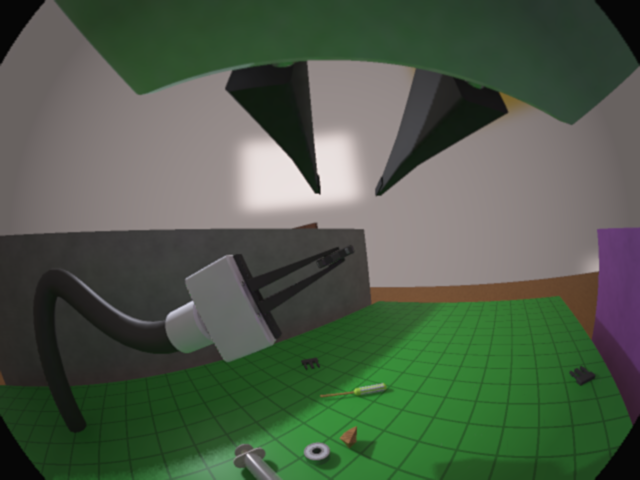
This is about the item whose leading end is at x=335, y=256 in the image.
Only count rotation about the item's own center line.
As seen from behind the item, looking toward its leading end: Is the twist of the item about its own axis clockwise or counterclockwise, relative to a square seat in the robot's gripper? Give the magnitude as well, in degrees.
2° counterclockwise

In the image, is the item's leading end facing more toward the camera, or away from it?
toward
